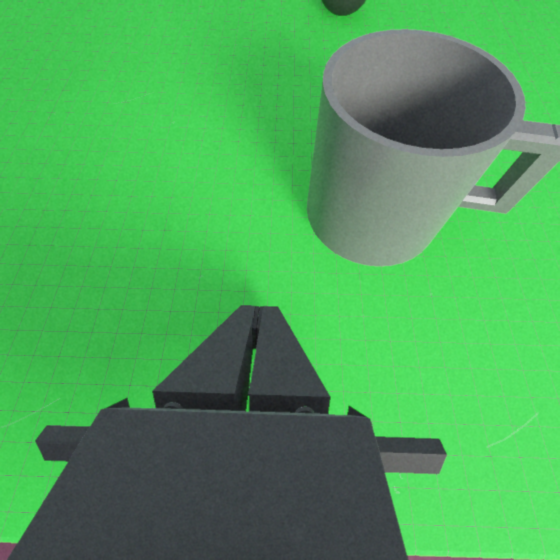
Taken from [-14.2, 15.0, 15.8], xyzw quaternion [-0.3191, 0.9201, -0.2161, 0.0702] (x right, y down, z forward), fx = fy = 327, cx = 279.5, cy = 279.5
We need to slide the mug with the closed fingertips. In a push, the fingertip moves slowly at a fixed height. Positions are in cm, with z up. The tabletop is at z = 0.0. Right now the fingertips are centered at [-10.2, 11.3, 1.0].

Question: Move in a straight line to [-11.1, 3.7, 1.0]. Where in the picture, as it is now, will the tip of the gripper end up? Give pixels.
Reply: [361, 222]

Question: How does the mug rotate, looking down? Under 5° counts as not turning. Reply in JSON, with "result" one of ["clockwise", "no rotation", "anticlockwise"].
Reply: {"result": "no rotation"}
